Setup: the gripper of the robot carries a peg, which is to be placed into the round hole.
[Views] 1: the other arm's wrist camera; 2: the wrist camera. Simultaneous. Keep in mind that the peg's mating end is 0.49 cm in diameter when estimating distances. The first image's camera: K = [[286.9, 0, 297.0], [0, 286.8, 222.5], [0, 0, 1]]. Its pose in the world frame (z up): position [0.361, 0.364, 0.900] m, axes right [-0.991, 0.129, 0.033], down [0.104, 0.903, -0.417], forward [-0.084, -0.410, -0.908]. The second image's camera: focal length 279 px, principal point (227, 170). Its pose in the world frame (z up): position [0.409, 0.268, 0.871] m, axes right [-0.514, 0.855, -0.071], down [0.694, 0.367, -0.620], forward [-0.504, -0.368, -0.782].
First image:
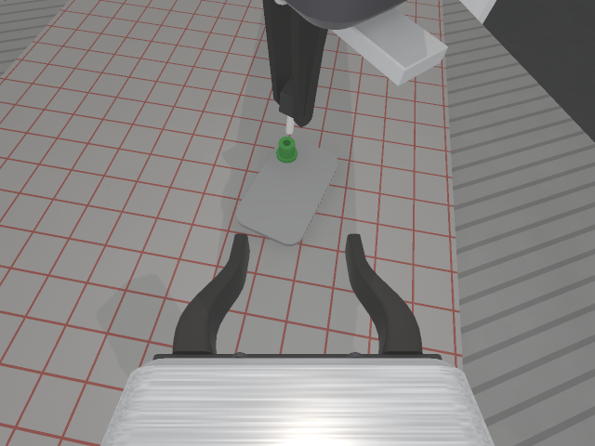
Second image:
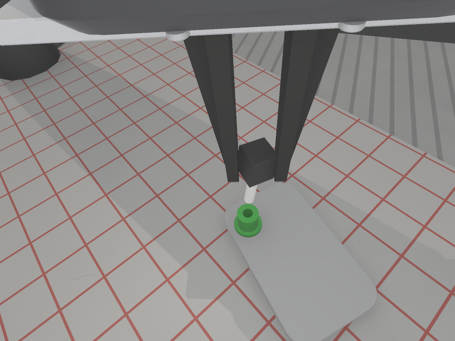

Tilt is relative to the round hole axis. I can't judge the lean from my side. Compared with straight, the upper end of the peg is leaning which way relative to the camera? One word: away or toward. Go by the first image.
toward
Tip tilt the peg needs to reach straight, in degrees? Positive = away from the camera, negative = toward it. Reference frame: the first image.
-6°
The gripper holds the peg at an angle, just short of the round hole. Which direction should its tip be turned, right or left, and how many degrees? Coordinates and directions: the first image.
Right, 4 degrees
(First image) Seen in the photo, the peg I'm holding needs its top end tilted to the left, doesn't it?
Yes
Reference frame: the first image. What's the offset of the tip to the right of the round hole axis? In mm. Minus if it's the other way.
1.7
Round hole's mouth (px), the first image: (286, 142)
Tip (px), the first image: (289, 131)
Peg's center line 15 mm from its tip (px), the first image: (291, 116)
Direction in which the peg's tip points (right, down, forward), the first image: [-0.11, 0.32, 0.94]
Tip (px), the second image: (248, 199)
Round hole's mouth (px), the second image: (247, 213)
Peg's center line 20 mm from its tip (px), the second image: (254, 174)
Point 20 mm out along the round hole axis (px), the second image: (247, 191)
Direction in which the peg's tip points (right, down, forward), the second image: [-0.05, 0.62, 0.79]
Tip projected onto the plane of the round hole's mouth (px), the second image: (249, 210)
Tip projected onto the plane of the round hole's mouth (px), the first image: (289, 142)
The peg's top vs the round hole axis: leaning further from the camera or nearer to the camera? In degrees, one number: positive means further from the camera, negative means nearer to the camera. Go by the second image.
0
